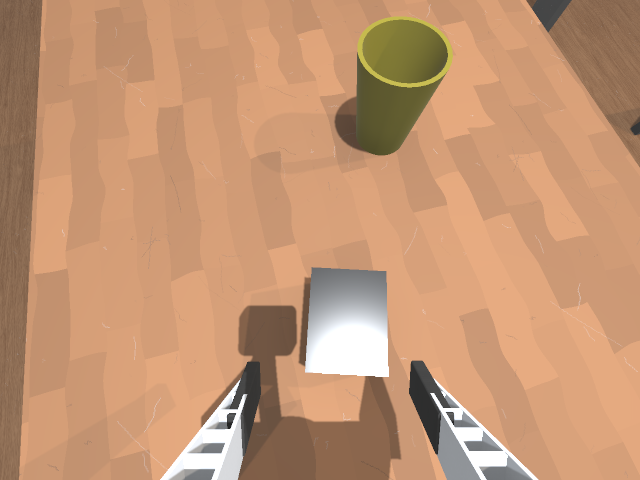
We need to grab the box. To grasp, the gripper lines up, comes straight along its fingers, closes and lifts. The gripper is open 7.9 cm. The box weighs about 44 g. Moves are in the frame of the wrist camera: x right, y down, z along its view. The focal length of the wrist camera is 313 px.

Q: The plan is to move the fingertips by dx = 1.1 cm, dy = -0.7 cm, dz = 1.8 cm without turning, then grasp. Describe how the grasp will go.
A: The fingers miss it, and close on air.
